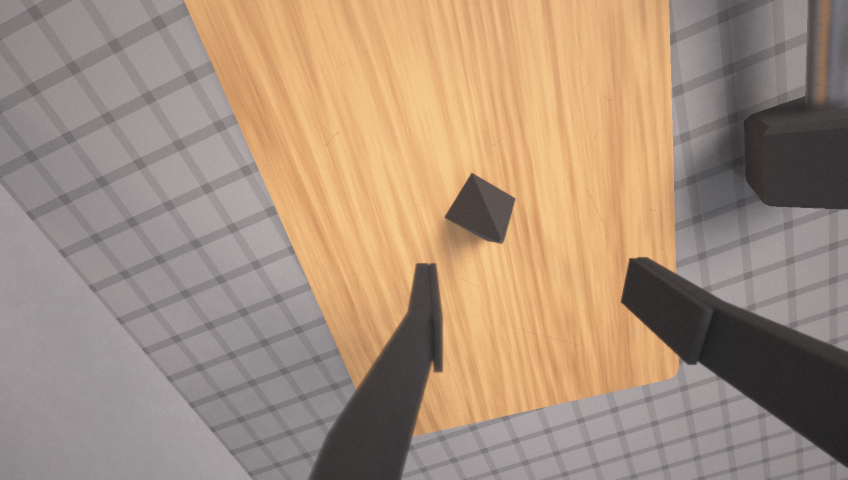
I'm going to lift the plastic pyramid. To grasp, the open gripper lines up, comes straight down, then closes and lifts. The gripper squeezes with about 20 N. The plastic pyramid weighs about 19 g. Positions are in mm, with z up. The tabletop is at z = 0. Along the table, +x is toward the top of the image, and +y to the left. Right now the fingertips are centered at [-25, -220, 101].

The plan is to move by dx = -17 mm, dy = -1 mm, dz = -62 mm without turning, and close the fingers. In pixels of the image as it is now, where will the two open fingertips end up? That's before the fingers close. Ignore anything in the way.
[431, 258] and [552, 255]

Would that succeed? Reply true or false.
false

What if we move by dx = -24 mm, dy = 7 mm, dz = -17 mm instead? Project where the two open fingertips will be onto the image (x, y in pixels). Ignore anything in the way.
[417, 319] and [572, 315]

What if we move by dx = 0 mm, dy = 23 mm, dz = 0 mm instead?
[366, 285] and [554, 280]
